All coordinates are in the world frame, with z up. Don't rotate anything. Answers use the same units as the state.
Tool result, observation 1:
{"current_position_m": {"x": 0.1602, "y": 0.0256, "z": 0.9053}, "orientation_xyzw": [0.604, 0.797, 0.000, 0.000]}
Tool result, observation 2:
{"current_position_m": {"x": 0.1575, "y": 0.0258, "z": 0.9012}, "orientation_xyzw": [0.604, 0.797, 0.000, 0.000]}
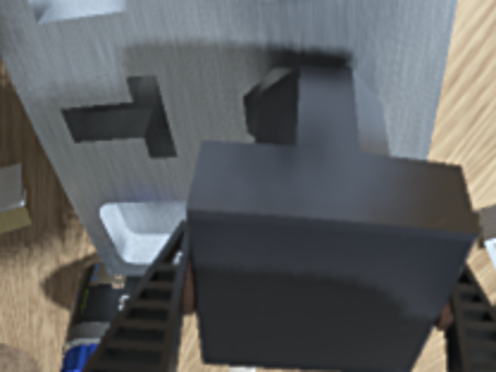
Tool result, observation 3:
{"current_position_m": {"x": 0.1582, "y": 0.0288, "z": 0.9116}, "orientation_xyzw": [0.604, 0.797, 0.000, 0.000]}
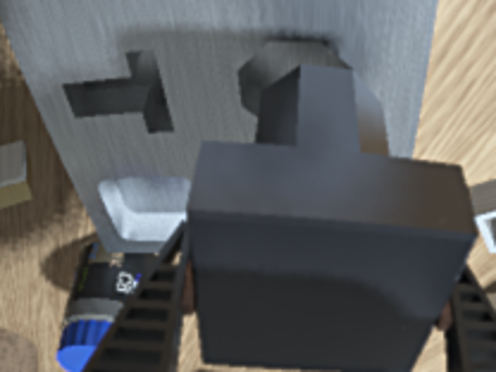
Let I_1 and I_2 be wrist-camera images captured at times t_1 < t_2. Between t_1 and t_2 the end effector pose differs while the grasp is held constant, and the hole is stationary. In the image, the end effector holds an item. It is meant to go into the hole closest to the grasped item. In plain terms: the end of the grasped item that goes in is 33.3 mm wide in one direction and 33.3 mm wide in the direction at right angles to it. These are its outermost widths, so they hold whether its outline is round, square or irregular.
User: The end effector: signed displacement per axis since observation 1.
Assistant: {"x": -0.0020, "y": 0.0032, "z": 0.0063}
